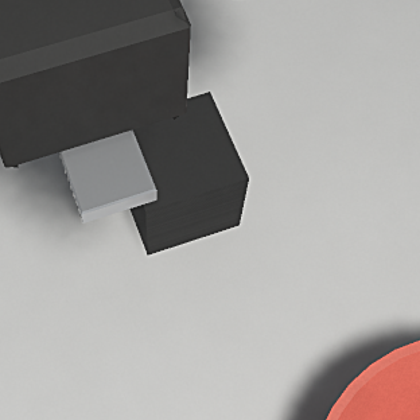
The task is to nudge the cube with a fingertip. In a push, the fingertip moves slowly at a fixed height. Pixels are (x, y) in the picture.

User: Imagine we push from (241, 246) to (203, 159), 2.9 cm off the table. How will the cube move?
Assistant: It slides, and turns counterclockwise by about 25° (seen from above).
